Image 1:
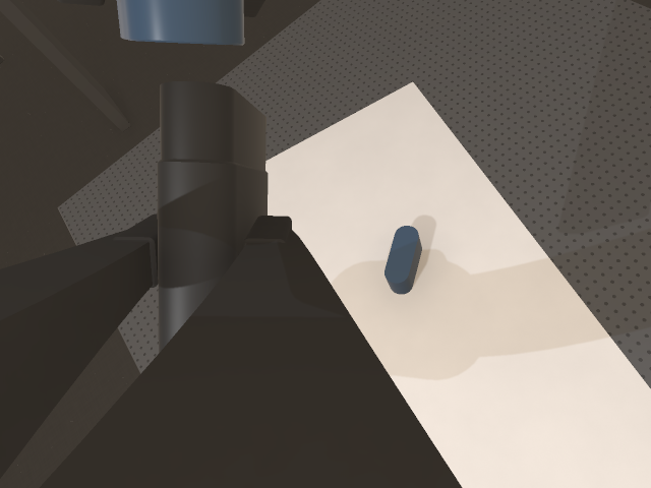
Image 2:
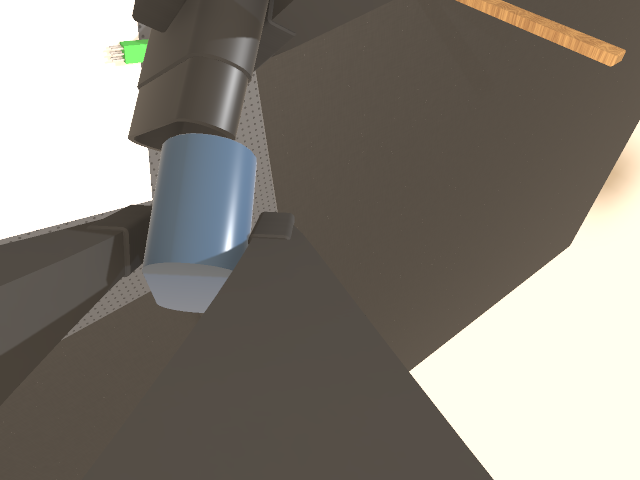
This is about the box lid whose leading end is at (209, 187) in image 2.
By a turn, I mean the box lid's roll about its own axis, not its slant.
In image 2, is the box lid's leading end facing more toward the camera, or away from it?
away
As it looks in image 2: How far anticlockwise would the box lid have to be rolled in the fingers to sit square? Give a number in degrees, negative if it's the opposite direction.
+11
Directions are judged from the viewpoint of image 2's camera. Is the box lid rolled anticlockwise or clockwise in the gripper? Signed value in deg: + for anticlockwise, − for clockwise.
-11
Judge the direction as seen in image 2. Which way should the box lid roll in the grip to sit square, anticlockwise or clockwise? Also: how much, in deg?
anticlockwise, 11°
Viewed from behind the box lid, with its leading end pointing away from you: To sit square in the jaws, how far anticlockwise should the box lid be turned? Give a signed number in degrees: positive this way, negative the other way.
+11
